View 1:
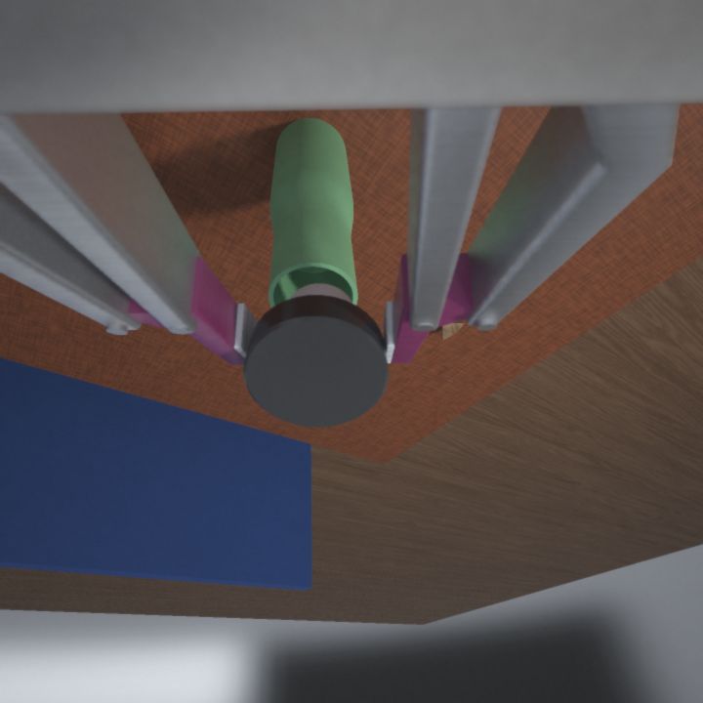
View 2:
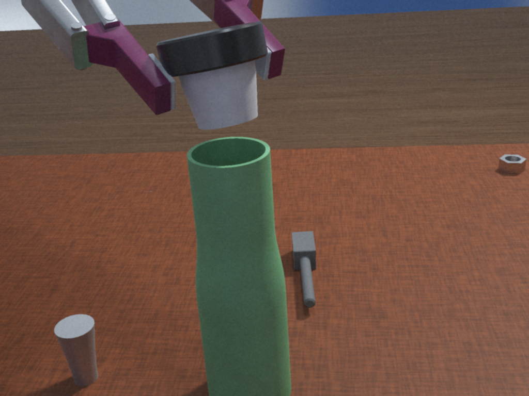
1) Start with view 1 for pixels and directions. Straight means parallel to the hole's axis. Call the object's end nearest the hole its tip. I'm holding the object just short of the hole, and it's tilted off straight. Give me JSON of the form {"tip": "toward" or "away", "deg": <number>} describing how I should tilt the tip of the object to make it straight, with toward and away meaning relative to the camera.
{"tip": "toward", "deg": 11.5}

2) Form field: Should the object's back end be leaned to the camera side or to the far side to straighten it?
The back end should be leaned 11.5° to the far side.

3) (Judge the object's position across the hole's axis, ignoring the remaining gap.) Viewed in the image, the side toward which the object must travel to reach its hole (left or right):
Left

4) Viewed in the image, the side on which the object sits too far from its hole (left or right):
Right

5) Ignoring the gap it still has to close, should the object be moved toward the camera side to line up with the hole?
No

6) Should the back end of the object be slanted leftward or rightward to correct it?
It should be slanted rightward.
